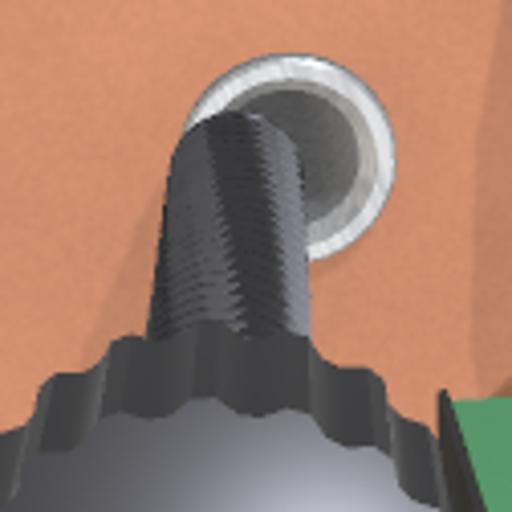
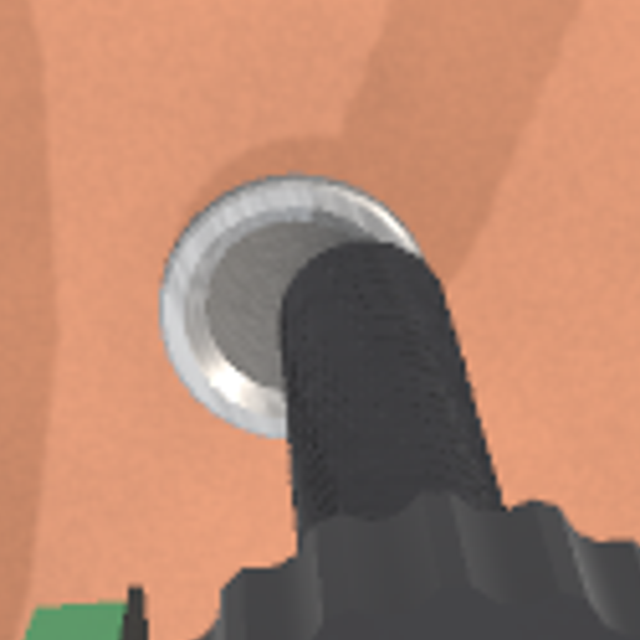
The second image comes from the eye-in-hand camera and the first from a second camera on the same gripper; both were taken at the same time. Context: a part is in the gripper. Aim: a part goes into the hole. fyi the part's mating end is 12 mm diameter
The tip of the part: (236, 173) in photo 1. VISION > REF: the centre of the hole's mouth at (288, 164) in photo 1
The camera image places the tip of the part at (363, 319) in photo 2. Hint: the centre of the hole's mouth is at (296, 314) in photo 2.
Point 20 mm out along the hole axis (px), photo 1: (306, 254)
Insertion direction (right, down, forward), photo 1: [-0.04, -0.30, 0.95]
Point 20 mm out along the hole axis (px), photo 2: (288, 432)
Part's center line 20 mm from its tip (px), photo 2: (384, 433)
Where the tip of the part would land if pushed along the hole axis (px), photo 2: (363, 311)
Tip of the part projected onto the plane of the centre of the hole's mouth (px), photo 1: (235, 167)
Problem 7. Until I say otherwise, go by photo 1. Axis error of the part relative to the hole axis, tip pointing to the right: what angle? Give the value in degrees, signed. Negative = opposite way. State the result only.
4
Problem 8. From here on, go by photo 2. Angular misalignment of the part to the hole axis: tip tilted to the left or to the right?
Left
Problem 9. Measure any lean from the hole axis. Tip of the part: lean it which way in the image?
Right
